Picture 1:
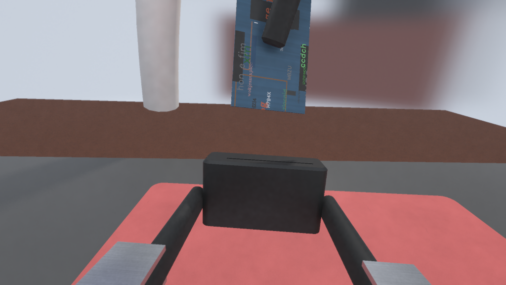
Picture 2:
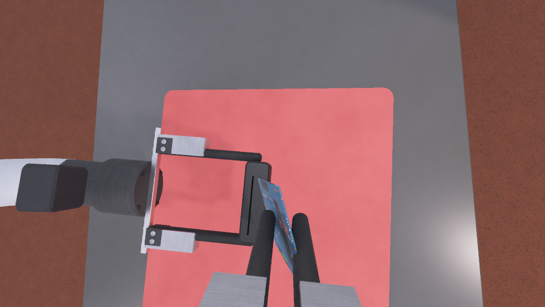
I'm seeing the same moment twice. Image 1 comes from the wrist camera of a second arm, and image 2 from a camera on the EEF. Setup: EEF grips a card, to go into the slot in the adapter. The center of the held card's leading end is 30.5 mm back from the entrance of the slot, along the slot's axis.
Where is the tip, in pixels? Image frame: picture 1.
[269, 110]
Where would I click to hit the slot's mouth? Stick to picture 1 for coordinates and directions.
[269, 161]
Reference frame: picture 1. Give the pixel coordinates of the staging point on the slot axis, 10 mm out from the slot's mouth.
[270, 145]
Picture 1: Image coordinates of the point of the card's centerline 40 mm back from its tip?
[273, 51]
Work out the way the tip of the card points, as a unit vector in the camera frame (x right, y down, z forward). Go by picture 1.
[-0.06, 1.00, 0.01]
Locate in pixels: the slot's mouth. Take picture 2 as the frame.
[250, 205]
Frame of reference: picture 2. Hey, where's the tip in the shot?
[266, 210]
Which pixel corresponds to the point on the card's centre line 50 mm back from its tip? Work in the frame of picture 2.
[278, 225]
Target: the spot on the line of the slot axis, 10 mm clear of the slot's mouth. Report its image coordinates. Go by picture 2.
[248, 207]
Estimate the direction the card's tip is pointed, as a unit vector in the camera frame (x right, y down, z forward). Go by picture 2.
[-0.17, 0.06, 0.98]
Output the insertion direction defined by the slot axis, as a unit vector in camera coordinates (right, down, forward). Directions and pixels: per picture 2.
[0.04, 0.07, 1.00]
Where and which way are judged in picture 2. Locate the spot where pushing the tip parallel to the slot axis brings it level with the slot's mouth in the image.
[268, 205]
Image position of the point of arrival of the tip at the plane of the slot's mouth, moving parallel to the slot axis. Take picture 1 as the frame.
[266, 153]
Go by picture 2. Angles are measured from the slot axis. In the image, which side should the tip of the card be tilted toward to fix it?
Right
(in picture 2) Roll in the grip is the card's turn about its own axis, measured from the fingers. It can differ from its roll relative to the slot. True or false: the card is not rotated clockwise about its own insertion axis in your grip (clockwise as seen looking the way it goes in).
True
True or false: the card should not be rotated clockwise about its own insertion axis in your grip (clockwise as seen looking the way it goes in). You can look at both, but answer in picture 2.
False
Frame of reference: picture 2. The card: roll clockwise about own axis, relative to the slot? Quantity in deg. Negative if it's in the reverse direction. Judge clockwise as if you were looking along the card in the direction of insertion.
-20
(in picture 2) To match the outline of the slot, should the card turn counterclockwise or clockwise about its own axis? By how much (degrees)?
Clockwise, 20°
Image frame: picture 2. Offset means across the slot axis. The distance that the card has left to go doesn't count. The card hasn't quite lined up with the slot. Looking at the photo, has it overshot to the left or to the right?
It has overshot to the right.
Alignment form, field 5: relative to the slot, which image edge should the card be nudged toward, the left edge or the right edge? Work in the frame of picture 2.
Left edge
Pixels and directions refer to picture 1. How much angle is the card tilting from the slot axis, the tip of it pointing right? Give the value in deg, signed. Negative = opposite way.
+1
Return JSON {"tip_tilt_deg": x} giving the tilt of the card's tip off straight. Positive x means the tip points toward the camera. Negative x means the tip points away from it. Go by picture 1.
{"tip_tilt_deg": 12}
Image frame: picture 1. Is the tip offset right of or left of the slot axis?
Left
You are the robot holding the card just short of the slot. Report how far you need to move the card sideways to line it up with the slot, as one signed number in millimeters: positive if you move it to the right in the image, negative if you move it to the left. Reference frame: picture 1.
+2.3 mm
